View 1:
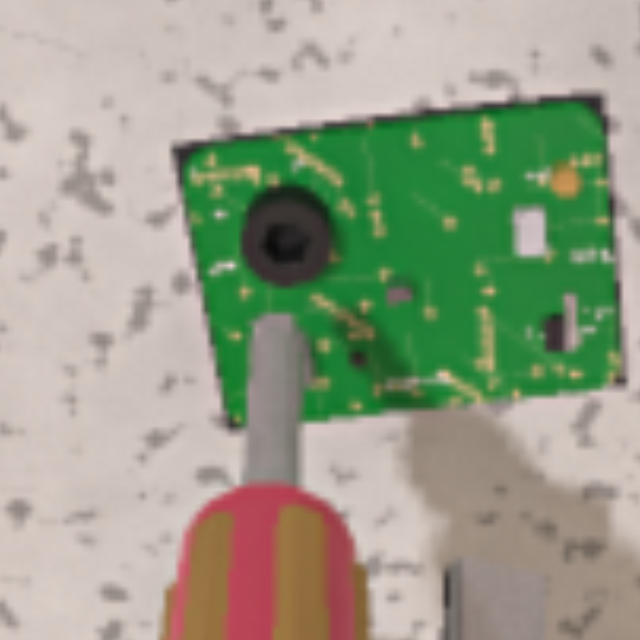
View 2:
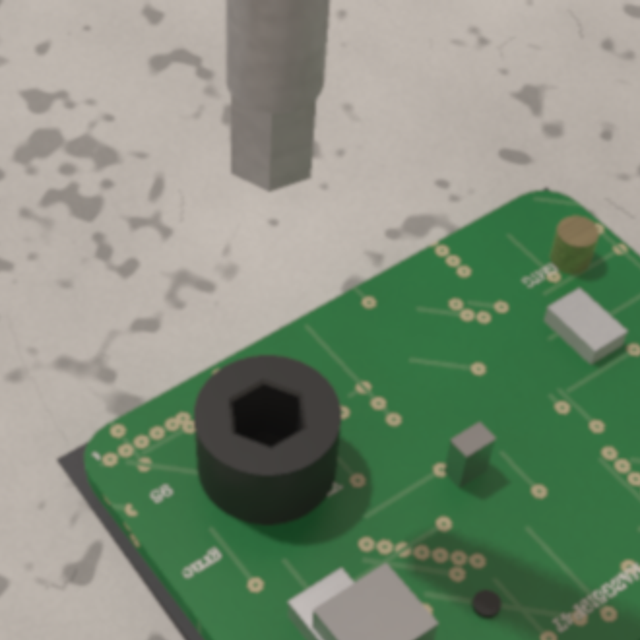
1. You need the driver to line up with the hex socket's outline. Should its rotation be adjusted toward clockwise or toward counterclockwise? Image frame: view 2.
It should be adjusted toward counterclockwise.
